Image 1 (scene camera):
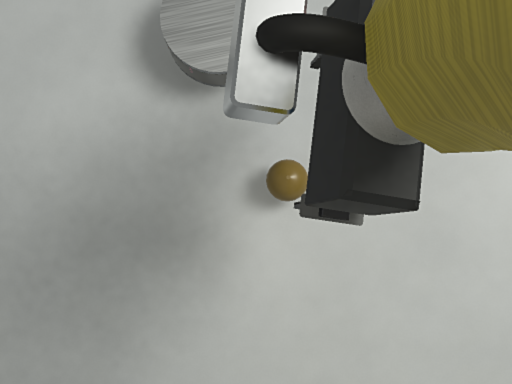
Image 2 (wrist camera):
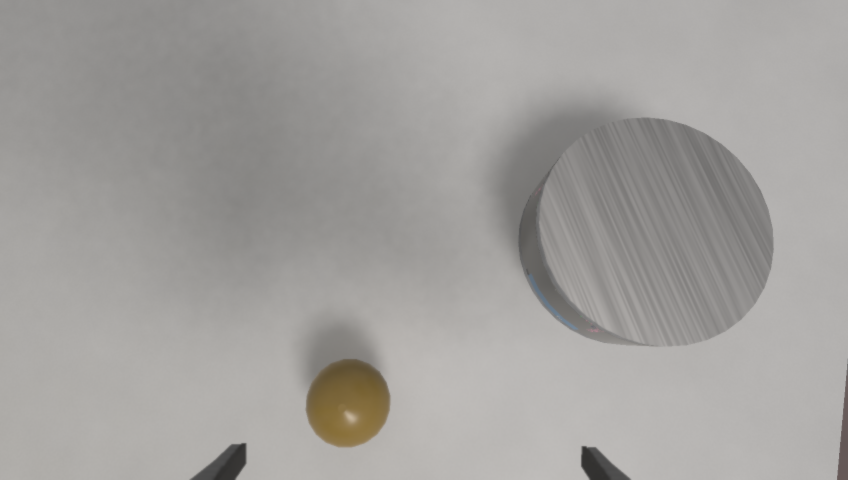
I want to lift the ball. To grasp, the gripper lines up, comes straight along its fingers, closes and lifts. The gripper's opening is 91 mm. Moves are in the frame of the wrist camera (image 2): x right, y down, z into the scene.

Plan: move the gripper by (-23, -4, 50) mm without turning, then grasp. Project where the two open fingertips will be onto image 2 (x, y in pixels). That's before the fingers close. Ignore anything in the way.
(237, 382) and (477, 384)

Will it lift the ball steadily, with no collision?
Yes.

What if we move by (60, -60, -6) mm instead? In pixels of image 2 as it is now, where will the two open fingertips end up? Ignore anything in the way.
(470, 229) and (820, 235)

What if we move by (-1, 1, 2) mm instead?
(246, 454) and (575, 457)

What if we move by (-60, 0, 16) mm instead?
(69, 429) and (368, 432)

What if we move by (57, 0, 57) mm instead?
(447, 386) and (676, 389)

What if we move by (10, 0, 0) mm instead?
(282, 452) and (615, 455)

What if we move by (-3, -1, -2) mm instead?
(231, 452) and (571, 455)
